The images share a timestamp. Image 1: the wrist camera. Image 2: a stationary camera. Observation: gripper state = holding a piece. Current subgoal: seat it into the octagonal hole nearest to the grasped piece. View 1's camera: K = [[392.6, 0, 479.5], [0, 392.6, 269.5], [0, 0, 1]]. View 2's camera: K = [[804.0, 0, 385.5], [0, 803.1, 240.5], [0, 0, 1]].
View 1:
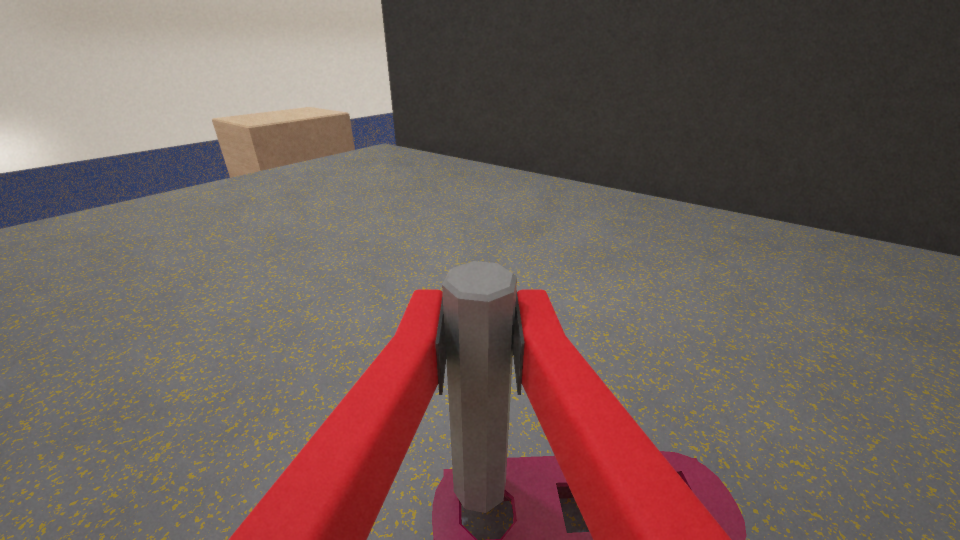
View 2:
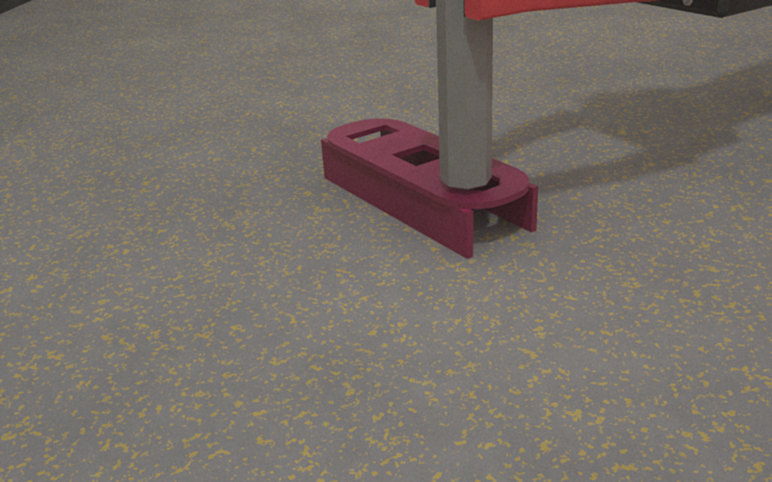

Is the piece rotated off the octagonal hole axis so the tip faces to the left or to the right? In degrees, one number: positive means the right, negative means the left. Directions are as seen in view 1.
0

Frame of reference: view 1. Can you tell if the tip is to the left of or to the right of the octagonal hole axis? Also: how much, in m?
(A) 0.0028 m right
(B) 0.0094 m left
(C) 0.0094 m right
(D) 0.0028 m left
D

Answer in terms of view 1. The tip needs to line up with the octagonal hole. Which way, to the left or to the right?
right

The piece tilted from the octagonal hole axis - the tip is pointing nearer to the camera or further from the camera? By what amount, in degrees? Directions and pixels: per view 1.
0°

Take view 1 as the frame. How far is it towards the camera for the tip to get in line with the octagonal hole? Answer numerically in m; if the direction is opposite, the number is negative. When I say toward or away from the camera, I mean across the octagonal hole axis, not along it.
+0.0070

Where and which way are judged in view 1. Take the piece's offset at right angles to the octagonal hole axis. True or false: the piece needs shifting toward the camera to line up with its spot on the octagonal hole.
True
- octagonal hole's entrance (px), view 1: [487, 510]
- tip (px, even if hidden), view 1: [480, 488]
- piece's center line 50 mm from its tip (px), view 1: [480, 396]
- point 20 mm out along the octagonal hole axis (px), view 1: [487, 477]
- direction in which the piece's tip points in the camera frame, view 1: [0.00, 0.87, 0.50]
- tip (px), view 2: [465, 180]
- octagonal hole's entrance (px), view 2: [475, 179]
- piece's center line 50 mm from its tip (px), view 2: [464, 56]
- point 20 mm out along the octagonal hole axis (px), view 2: [475, 133]
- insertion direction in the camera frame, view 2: [0.05, 0.88, 0.47]
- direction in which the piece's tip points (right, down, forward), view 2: [0.05, 0.88, 0.47]
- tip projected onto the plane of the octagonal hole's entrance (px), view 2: [465, 186]
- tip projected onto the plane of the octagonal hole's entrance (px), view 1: [480, 491]

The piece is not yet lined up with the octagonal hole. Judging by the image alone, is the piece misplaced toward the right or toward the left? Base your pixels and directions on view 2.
Toward the left

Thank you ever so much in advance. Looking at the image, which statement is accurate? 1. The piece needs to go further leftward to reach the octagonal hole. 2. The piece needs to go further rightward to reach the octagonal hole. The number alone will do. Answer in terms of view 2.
2
